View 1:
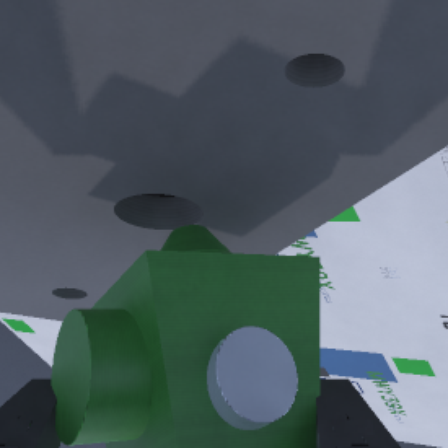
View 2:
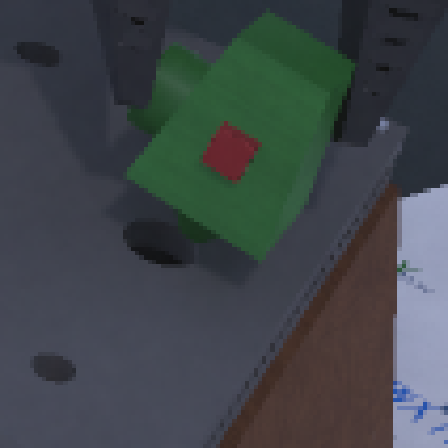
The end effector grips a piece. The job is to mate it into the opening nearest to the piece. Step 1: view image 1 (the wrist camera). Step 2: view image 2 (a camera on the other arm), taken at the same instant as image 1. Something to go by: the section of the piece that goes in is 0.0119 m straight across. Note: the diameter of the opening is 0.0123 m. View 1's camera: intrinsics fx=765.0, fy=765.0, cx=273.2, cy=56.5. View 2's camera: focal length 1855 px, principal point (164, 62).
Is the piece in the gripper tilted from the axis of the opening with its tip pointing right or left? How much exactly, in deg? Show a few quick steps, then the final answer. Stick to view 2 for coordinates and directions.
Tip at (193, 232)
30 mm back along its center line: (284, 75)
If it were straight, that would be at (251, 66)
The difference has a component of 34.0 px right
At about 6.85 px/mm, that's 34.0 / 6.85 = 5.0 mm
Its tail end leans asin(5.0 / 30) = 10° that way, so its tip points left
=> 10° left

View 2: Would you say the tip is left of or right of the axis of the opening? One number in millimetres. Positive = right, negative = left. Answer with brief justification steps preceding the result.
Tip at (193, 232), opening at (161, 242)
Gap along the axis ≈ 2.9 mm
Pushed straight in, it lands at (188, 247)
Its miss has a component of 26.9 px right
Scale that way ≈ 6.53 px/mm
Offset = 26.9 / 6.53 = 4.1 mm
=> 4.1

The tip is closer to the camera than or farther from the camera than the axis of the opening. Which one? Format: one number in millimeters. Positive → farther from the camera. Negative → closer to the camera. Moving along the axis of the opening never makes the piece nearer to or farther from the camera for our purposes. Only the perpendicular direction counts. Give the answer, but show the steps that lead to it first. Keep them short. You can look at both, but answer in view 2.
View 2: tip at (193, 232), opening at (161, 242)
View 1: tip at (188, 232), opening at (158, 212)
Let g be the gap along the axis, d the offset away from view 2's camera, and s the offset to the right in view 2
s ≈ 4.1 mm
In view 2 it looks 3.0 mm out along the axis: 0.85 g + 0.52 d = 3.0
In view 1 it looks 2.4 mm out along the axis: 0.92 g - 0.39 d + 0.06 s = 2.4
Solving: g = 2.8 mm, d = 1.1 mm
=> 1.1

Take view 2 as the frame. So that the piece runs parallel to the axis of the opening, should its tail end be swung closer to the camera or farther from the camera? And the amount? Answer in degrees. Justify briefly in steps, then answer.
If it were straight, the piece would be seen about 59° from end-on
It's seen about 63° from end-on
Its tail end leans 63 - 59 = 4° farther from the camera, so its tip points closer to the camera
=> 4° closer

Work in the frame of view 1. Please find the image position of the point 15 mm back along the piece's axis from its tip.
(202, 344)

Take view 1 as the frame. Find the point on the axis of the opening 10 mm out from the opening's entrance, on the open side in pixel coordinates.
(152, 284)

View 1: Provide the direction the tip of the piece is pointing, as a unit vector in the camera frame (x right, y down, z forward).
[-0.17, -0.81, 0.56]

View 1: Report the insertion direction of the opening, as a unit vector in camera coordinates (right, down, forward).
[0.00, -0.82, 0.57]

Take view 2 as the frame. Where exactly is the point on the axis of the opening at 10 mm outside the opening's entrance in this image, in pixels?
(179, 189)

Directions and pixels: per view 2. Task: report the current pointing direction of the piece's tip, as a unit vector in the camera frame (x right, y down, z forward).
[-0.44, 0.81, 0.39]

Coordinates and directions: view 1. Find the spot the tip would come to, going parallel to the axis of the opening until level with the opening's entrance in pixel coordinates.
(190, 213)

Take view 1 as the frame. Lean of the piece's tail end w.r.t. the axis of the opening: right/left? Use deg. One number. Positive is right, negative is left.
10

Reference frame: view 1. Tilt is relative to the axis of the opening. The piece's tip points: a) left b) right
a
